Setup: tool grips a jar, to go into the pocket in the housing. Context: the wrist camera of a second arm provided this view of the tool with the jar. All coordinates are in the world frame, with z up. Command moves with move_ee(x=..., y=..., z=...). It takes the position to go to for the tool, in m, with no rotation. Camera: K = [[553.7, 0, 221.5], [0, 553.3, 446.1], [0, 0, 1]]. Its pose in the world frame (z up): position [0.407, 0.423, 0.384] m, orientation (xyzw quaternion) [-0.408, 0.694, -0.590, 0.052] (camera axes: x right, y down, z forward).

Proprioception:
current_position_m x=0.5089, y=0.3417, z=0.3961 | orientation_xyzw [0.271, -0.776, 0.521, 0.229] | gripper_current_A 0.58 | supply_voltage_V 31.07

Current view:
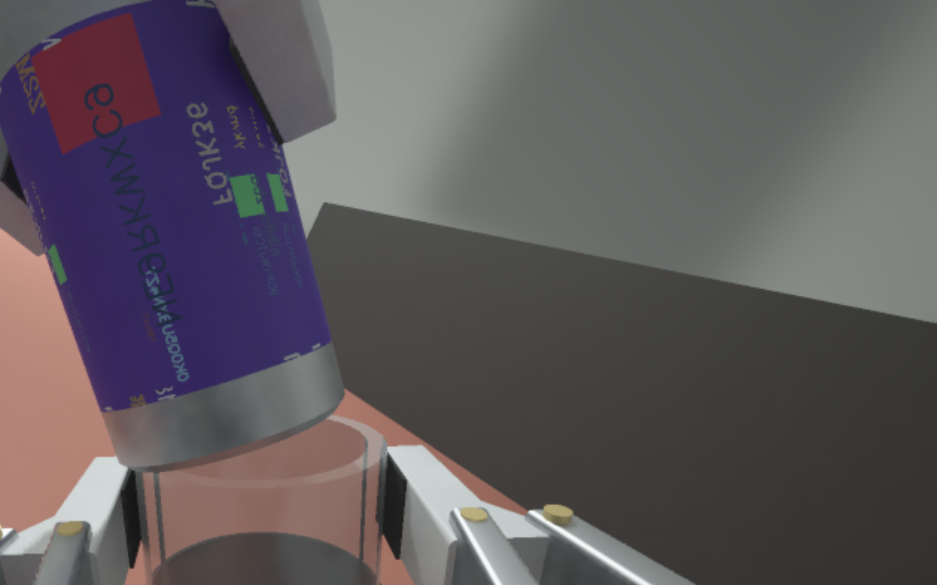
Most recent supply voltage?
31.07 V
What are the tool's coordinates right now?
x=0.5089, y=0.3417, z=0.3961
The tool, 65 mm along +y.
move_ee(x=0.5089, y=0.4067, z=0.3961)
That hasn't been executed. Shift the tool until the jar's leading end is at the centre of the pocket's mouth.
move_ee(x=0.5121, y=0.3257, z=0.3929)
